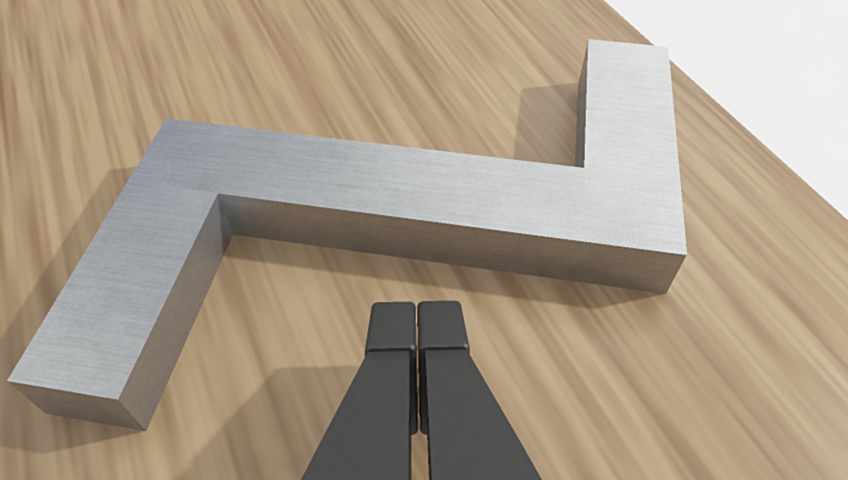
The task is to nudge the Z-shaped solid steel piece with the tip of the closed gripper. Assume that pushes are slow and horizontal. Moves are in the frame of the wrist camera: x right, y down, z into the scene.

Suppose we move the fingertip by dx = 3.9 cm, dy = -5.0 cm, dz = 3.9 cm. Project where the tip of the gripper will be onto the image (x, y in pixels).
(558, 140)

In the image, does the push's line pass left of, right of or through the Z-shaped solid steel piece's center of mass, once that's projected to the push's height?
Right of it

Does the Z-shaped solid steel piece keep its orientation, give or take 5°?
No
